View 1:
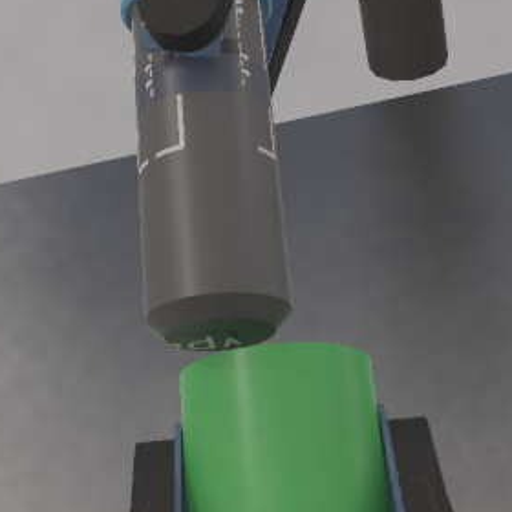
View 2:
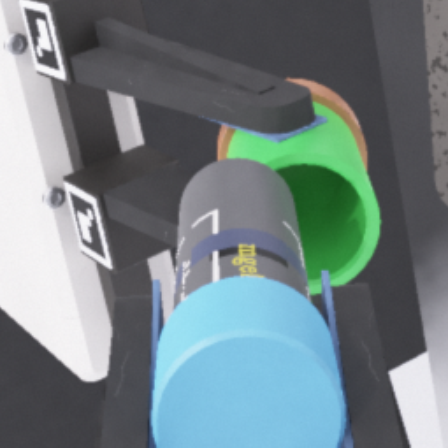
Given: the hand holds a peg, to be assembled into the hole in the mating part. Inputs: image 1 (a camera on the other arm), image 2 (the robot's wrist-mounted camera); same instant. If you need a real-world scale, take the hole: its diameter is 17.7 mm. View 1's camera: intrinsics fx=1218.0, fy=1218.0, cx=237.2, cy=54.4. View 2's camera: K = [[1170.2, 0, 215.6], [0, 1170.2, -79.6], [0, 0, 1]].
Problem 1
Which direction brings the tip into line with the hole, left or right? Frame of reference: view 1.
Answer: right
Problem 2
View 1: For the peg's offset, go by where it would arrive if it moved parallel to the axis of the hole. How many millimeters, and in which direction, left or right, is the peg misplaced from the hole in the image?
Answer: 5.6 mm, left
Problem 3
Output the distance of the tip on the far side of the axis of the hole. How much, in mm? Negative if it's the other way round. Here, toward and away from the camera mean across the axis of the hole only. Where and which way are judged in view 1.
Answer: -8.7
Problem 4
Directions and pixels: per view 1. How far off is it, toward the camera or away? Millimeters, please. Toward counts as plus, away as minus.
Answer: +8.7 mm
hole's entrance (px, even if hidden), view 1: [275, 370]
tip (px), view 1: [220, 334]
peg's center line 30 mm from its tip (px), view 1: [202, 87]
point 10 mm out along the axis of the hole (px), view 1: [267, 284]
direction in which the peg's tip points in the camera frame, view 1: [0.08, 0.87, -0.49]
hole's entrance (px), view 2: [304, 224]
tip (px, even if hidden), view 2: [236, 206]
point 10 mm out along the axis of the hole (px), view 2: [310, 255]
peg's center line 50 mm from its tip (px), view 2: [248, 409]
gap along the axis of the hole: 2.0 mm
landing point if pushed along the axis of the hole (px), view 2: [236, 201]
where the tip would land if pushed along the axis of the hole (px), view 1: [221, 353]
